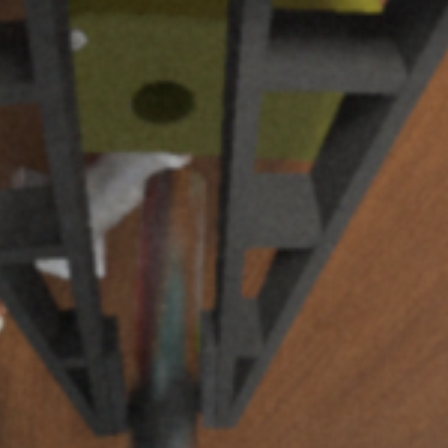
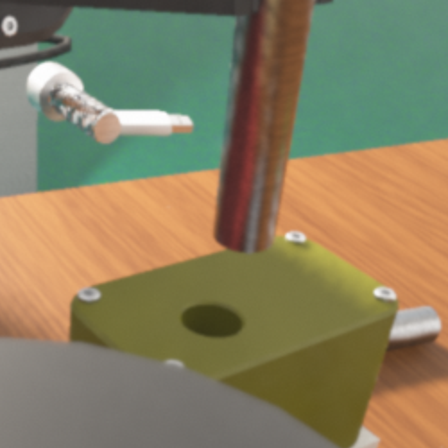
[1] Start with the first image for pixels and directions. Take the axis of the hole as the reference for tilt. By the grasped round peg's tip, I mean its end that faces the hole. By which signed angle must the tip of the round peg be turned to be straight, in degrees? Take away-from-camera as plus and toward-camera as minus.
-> +2°
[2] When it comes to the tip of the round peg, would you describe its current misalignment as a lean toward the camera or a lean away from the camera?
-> Toward
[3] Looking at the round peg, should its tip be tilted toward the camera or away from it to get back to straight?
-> away
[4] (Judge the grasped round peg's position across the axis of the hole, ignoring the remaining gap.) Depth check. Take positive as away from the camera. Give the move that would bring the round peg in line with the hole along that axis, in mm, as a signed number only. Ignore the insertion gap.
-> -3
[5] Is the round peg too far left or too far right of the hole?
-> right
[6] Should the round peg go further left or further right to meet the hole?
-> left
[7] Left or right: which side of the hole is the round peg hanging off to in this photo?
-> right
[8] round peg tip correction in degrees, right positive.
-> -6
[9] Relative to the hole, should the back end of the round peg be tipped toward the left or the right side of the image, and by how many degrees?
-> Toward the right side, 6 degrees
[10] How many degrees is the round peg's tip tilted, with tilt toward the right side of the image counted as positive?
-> 6°
